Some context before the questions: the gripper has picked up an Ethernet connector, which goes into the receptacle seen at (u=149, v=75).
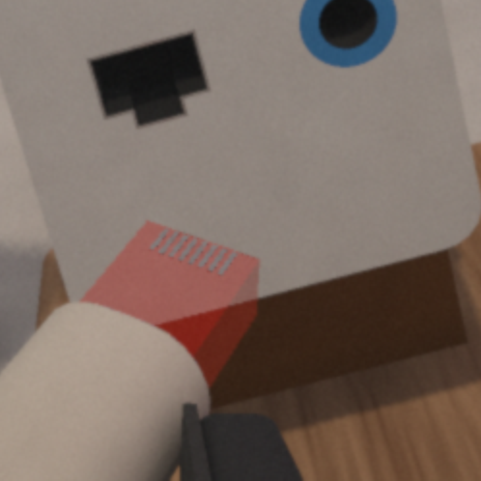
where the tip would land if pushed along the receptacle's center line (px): (170, 144)
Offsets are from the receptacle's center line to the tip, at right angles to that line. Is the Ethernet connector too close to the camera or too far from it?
Too far
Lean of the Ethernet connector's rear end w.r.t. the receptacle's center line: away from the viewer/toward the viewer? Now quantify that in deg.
away, 1 degree
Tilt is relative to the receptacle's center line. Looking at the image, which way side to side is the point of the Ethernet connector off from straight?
Right
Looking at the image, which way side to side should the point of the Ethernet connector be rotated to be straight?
Left
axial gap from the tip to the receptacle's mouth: 27.9 mm
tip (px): (202, 265)
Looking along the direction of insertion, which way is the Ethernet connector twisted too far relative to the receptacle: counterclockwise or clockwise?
clockwise
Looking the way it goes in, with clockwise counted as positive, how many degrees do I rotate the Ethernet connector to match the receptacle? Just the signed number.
-17
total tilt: 34 degrees
